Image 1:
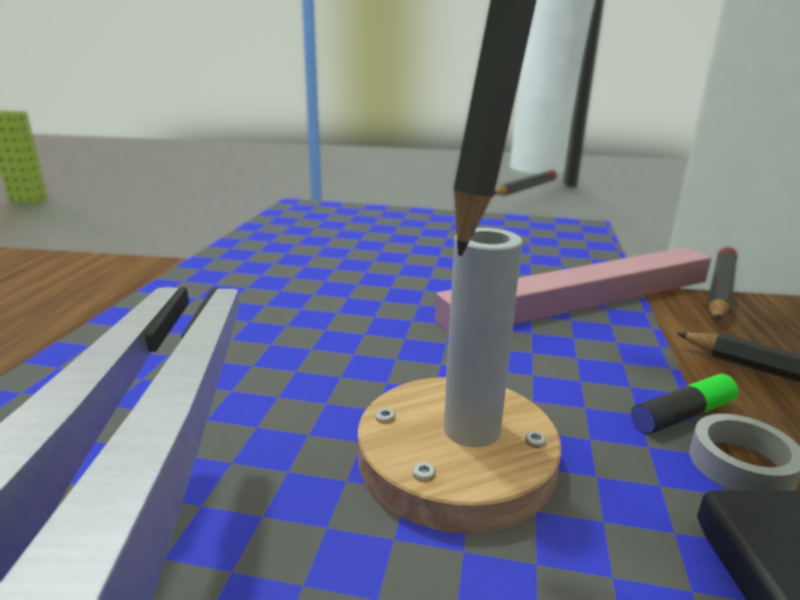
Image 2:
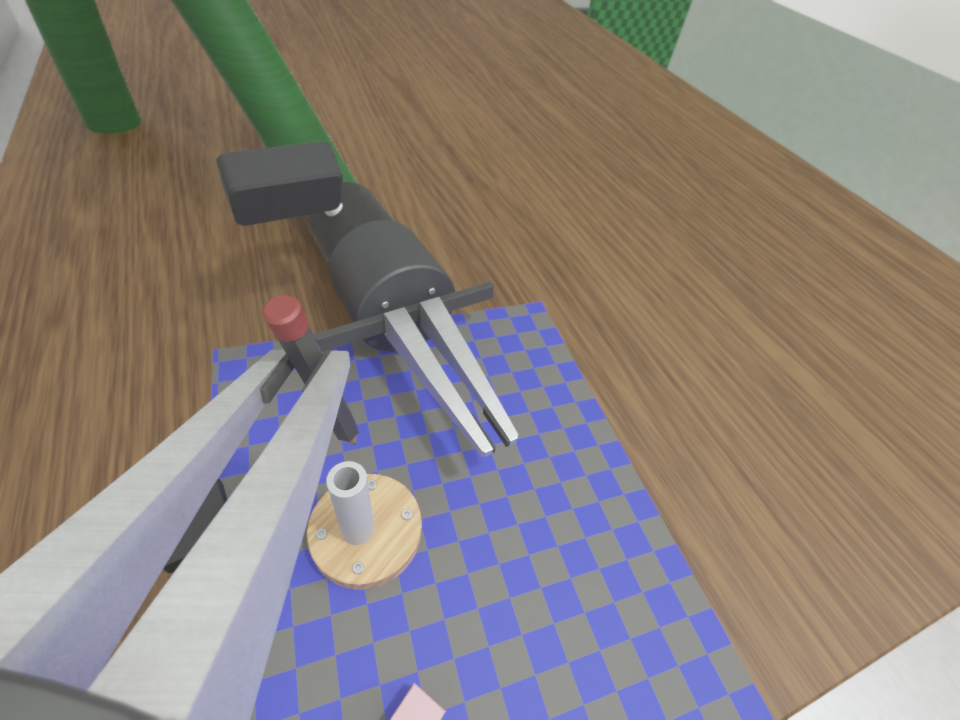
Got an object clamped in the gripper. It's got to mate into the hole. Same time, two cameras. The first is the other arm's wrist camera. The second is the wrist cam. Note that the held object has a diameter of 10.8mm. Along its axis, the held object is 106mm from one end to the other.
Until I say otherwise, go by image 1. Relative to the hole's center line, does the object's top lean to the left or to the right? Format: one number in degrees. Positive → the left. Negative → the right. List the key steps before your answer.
Bottom at (460,255)
50 mm back along its center line: (506,31)
If it were straight, that would be at (474,26)
The difference has a component of 31.9 px to the right
At about 4.82 px/mm, that's 31.9 / 4.82 = 6.6 mm
Its top leans asin(6.6 / 50) = 8° that way, so its bottom points to the left
=> -8
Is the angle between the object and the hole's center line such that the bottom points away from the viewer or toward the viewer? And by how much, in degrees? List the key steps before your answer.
If it were straight, the object would be seen about 70° from end-on
It's seen about 76° from end-on
Its top leans 76 - 70 = 6° away from the viewer, so its bottom points toward the viewer
=> toward, 6 deg
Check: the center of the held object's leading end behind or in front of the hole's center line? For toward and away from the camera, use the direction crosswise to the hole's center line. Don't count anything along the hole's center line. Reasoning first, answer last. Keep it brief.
Image 1: bottom at (460,255), hole at (488,237)
Image 2: bottom at (354,443), hole at (346,478)
Let g be the gap along the axis, d the offset away from image 1's camera, and s the offset to the right in image 1
s ≈ -6.8 mm
In image 1 it looks -4.8 mm out along the axis: 0.95 g + 0.3 d + 0.01 s = -4.8
In image 2 it looks 14.7 mm out along the axis: 0.45 g - 0.89 d = 14.7
Solving: g = 0.2 mm, d = -16.4 mm
=> in front
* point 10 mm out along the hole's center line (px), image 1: (491,200)
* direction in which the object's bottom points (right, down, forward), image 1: [-0.16, 0.93, 0.33]
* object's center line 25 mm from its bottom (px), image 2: (342,422)
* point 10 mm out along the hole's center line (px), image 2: (344,468)
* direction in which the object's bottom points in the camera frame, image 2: [-0.02, 0.52, 0.85]
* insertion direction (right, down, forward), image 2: [-0.11, 0.64, 0.76]
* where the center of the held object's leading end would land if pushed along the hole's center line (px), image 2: (354,444)
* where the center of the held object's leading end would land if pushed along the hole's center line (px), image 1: (459,256)
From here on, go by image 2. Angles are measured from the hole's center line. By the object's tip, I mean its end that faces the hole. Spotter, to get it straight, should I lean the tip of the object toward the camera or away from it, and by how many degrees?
Toward the camera, 6°
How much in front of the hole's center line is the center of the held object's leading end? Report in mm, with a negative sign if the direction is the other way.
-16.6
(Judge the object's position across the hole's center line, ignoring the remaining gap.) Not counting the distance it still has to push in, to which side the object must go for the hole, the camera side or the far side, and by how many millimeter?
To the camera side, 16.6 mm.
